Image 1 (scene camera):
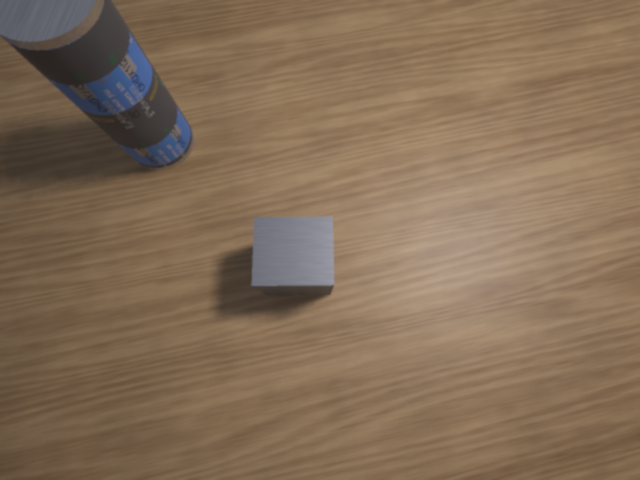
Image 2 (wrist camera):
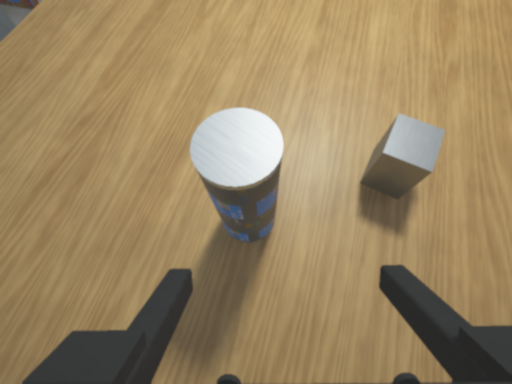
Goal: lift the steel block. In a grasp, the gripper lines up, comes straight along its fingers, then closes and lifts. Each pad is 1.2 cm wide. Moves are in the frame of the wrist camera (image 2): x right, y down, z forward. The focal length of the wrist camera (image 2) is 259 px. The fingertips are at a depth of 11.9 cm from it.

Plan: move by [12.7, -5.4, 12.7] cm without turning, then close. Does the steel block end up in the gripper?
No.

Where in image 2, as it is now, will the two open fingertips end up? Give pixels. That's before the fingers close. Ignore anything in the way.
[358, 178] and [449, 176]

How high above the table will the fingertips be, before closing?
3.3 cm

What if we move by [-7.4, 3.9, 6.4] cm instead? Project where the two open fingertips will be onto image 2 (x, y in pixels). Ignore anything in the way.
[110, 304] and [231, 303]

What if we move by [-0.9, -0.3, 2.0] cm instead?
[185, 263] and [345, 260]
